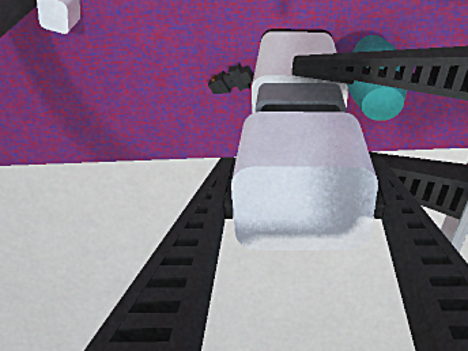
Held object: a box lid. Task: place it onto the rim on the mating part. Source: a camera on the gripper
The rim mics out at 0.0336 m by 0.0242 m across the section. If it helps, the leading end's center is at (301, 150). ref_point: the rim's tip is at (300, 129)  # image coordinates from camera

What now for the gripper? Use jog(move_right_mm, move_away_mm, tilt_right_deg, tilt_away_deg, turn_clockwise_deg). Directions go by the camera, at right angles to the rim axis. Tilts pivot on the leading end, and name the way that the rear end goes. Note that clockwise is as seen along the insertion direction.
jog(0.0, -0.2, 0, 0, 0)
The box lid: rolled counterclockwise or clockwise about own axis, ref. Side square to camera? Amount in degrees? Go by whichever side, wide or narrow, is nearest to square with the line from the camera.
4° clockwise
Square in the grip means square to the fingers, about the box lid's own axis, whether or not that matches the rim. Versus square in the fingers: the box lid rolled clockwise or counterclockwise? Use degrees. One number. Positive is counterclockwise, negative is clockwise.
0
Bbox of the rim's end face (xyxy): [254, 100, 347, 156]
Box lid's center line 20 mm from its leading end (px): (302, 184)
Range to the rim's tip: 15.3 cm
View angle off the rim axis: 29°
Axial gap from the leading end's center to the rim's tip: 14 mm
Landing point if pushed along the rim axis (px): (300, 130)
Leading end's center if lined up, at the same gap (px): (301, 149)
